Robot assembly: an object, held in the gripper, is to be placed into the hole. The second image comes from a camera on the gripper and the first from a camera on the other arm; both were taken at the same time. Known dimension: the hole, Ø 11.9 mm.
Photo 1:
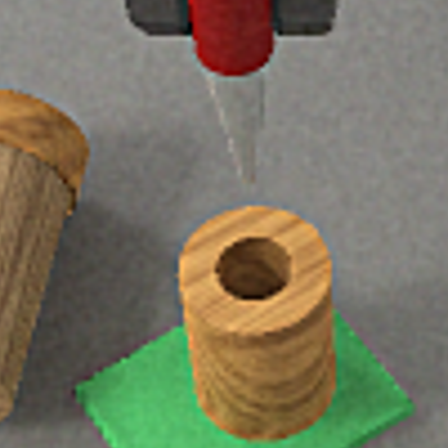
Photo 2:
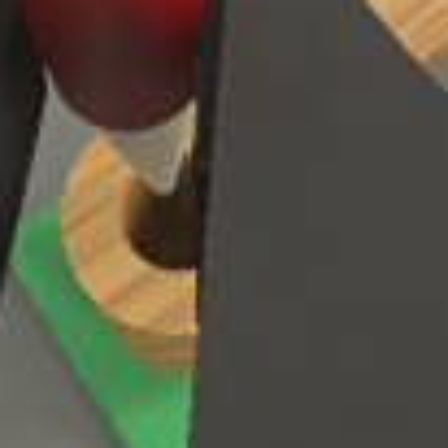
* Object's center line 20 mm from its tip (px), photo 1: [239, 96]
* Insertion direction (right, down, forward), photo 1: [0.05, 0.61, 0.79]
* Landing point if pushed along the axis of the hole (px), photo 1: [255, 256]
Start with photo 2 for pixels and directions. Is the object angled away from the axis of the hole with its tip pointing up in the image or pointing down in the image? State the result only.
Down
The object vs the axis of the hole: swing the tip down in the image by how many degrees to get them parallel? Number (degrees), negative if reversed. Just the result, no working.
-2
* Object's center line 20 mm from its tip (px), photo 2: [144, 108]
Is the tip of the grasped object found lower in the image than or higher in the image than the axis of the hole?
Lower
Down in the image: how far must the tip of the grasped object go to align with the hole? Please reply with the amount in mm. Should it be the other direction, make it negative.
-2
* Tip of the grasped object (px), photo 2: [163, 182]
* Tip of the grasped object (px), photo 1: [248, 178]
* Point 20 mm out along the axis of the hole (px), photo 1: [246, 192]
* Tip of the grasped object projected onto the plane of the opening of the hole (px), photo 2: [177, 233]
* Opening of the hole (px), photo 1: [254, 268]
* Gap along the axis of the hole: 20 mm
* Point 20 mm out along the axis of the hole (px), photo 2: [165, 158]
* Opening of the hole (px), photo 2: [179, 211]
